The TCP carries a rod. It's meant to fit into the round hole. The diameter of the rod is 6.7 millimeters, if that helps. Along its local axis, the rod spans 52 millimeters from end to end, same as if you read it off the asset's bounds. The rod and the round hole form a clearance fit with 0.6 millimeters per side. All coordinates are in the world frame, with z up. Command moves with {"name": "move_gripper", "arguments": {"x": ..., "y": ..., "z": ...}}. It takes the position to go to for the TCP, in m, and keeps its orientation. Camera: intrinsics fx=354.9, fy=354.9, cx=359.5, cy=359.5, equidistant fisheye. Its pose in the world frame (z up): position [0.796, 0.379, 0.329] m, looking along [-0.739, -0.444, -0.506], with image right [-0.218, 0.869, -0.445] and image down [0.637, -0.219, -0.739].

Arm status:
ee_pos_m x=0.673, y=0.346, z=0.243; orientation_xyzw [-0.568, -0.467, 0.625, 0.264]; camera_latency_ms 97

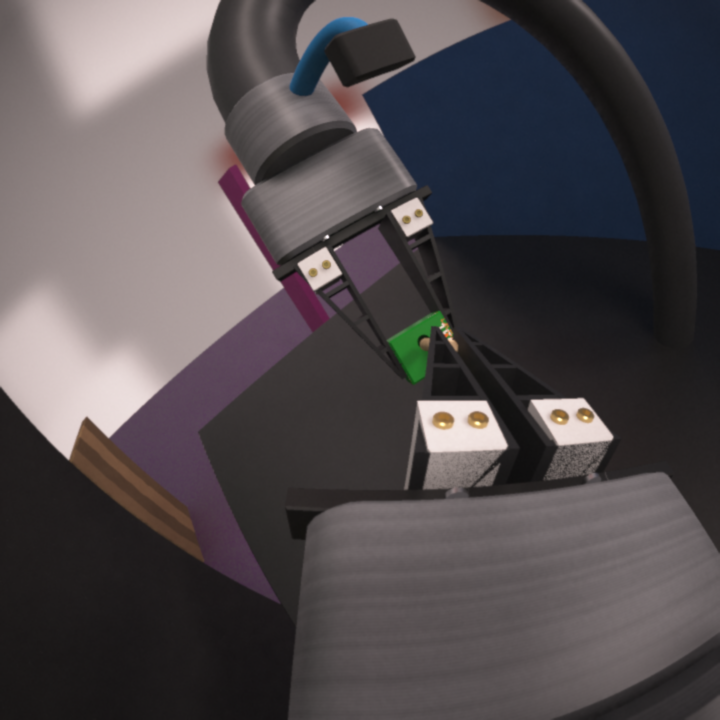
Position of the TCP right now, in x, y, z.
x=0.673, y=0.346, z=0.243

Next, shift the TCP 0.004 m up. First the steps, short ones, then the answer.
Now at x=0.673, y=0.346, z=0.243
Move by x=0.000, y=0.000, z=0.004
x: 0.673 + 0.000 = 0.673
y: 0.346 + 0.000 = 0.346
z: 0.243 + 0.004 = 0.247
So: {"name": "move_gripper", "arguments": {"x": 0.673, "y": 0.346, "z": 0.247}}

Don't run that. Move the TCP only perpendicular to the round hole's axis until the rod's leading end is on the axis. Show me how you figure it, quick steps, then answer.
Now at x=0.673, y=0.346, z=0.243
Move by x=-0.001, y=0.001, z=0.001
x: 0.673 - 0.001 = 0.672
y: 0.346 + 0.001 = 0.347
z: 0.243 + 0.001 = 0.244
So: {"name": "move_gripper", "arguments": {"x": 0.672, "y": 0.347, "z": 0.244}}

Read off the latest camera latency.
97 ms
